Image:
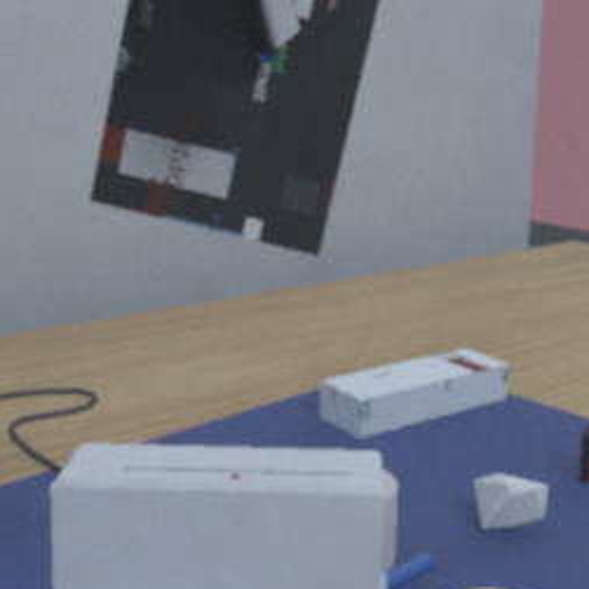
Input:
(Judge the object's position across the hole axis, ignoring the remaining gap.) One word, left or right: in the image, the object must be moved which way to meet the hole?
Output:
right

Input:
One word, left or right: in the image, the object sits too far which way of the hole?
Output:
left

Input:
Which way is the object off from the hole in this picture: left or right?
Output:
left

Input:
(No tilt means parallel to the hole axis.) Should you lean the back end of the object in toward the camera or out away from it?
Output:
away

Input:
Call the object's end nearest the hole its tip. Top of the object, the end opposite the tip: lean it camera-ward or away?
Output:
Away

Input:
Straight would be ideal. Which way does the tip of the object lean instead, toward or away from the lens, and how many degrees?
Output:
Away from the lens, 2.5°

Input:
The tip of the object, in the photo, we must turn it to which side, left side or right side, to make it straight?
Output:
right
